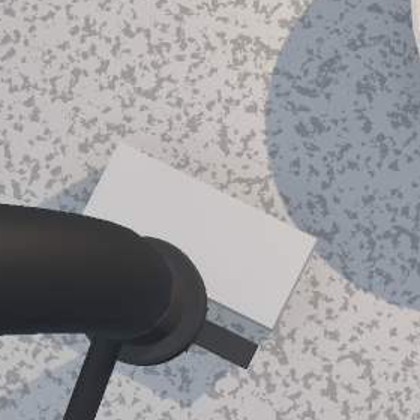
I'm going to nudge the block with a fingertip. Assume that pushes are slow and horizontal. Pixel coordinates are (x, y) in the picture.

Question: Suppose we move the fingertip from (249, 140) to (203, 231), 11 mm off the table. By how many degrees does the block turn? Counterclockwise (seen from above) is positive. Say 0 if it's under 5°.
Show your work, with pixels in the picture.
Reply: In the picture, it goes mostly down.
The center of mass is at (197, 238).
The push's line passes through the center of mass.
Pushing down, through the center of mass, slides it with almost no turn.
Answer: 0
